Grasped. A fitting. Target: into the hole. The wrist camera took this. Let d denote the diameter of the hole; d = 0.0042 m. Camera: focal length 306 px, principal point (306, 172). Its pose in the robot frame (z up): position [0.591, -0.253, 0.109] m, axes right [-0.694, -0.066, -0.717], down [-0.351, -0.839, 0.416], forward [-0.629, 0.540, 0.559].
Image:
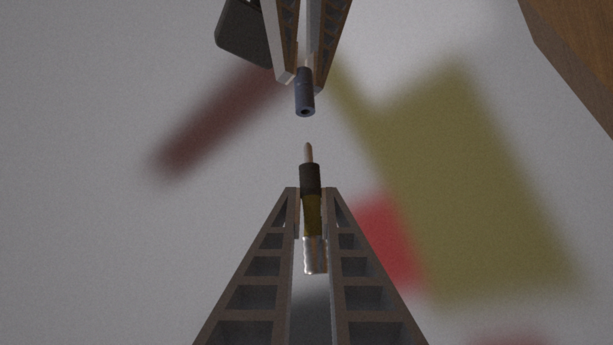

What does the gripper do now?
It's lined up and straight, so push it straight in.
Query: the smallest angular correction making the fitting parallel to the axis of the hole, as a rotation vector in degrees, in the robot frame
[0, 0, 0]
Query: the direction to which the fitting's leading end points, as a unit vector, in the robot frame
[0.14, 0.98, -0.15]
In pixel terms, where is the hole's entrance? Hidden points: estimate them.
(305, 112)
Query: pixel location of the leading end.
(307, 143)
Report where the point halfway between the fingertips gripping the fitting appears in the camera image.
(310, 195)
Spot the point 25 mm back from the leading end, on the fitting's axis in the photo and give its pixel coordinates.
(311, 196)
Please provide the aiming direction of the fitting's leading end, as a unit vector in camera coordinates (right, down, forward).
[-0.06, -0.93, 0.36]
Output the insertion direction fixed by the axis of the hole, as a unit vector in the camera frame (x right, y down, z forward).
[-0.06, -0.93, 0.36]
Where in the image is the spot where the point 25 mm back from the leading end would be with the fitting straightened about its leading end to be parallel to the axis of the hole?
(311, 196)
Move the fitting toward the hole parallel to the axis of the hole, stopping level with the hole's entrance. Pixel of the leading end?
(305, 111)
